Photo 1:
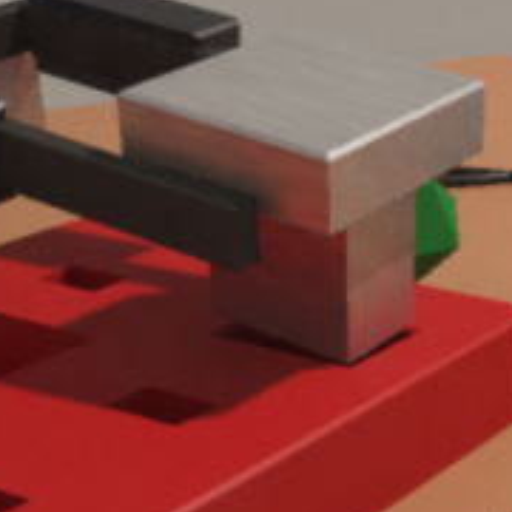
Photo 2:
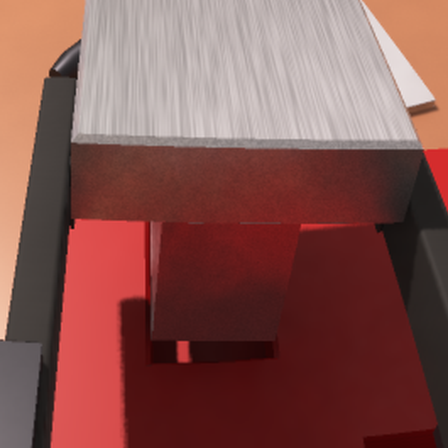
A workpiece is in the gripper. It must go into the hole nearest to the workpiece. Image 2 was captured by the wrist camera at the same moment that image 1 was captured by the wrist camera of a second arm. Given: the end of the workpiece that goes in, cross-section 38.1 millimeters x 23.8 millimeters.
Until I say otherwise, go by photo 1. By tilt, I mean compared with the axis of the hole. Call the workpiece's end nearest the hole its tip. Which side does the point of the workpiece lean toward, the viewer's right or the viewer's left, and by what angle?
The viewer's left, 2°
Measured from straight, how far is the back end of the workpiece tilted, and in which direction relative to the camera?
9°, toward the camera
